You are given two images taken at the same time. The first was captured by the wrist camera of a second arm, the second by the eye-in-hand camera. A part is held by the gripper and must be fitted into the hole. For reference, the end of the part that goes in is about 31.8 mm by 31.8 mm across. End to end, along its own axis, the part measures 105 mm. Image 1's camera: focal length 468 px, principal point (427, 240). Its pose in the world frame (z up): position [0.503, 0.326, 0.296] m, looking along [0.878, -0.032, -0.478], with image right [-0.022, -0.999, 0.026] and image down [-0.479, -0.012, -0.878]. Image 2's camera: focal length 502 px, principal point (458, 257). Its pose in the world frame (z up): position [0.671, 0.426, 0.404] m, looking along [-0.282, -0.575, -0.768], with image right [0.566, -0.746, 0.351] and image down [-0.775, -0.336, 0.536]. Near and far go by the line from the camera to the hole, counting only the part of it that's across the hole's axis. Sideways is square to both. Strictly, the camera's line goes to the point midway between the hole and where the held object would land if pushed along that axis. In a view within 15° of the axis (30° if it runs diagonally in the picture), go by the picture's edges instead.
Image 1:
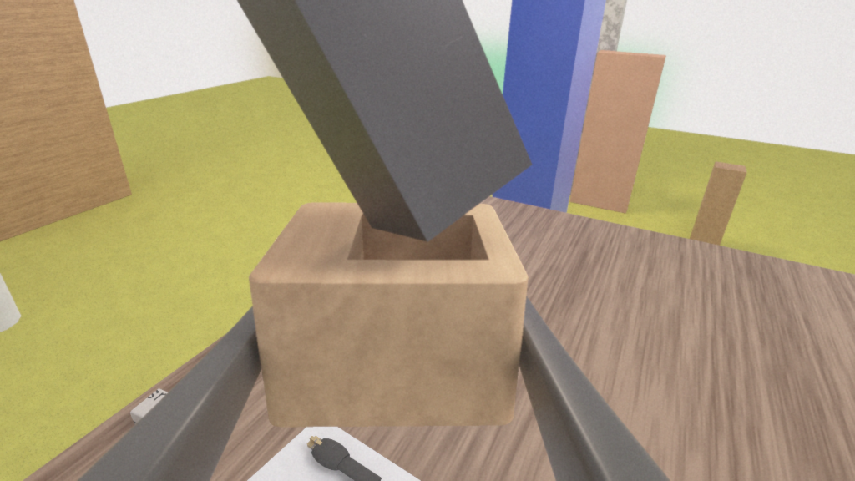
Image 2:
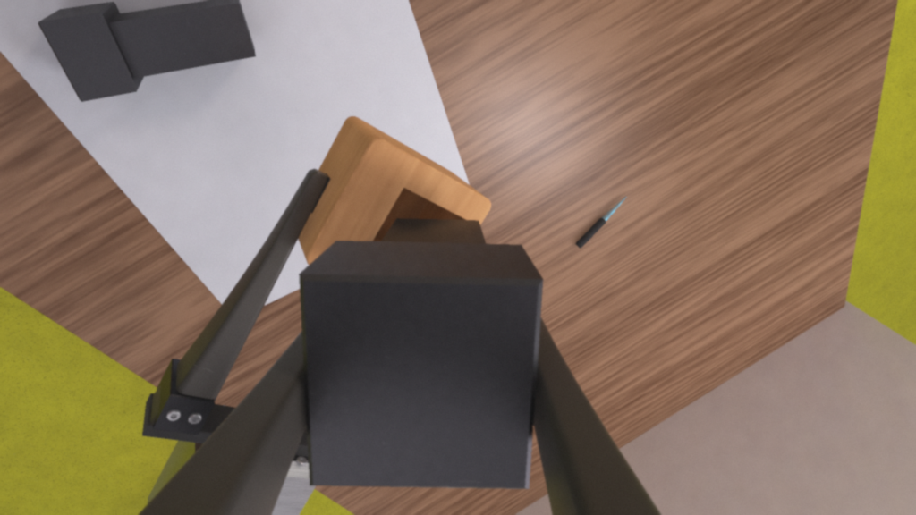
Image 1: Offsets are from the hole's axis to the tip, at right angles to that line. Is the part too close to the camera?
Yes.
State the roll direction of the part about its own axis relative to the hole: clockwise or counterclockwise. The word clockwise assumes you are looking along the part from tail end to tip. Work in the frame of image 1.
Counterclockwise
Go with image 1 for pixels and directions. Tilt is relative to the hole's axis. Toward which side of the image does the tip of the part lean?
Right
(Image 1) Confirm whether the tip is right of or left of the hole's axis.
Right
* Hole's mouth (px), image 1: (418, 234)
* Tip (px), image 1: (446, 198)
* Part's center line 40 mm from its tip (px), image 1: (366, 42)
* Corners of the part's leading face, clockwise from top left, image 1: (371, 228), (459, 167), (532, 164), (427, 241)
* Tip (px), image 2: (437, 259)
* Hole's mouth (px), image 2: (416, 238)
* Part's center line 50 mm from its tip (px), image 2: (431, 299)
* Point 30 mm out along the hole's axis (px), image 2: (445, 273)
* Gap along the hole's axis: 10 mm
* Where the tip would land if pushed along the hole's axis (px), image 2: (427, 248)
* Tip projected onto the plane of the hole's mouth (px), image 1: (445, 236)
